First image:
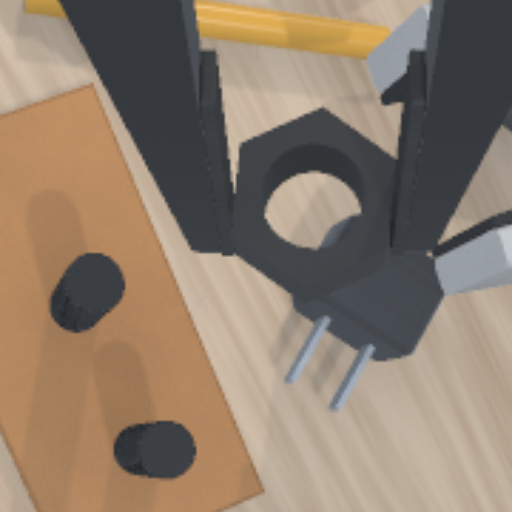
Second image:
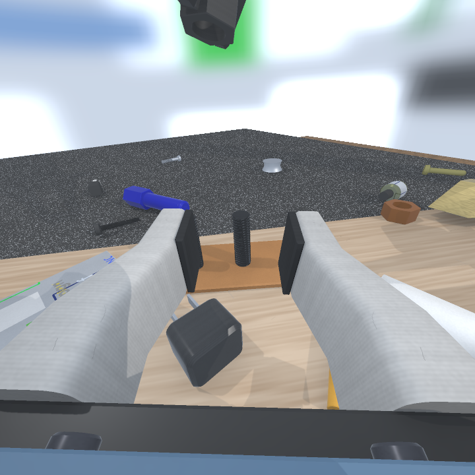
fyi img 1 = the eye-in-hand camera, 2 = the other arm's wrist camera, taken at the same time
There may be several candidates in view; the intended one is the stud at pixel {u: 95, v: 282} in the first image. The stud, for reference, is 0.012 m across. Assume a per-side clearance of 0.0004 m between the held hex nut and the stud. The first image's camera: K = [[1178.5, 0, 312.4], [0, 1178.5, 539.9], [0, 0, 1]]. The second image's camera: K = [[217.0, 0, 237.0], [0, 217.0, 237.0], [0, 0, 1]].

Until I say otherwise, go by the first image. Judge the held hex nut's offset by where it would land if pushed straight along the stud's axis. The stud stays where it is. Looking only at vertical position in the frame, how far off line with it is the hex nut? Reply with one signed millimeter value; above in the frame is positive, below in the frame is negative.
-2.6 mm

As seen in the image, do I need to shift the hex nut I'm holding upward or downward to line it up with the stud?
upward

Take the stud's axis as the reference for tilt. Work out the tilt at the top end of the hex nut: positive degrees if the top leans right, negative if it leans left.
-17°

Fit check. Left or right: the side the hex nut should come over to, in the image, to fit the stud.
Left

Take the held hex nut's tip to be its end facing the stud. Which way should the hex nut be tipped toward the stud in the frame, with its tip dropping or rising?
rising
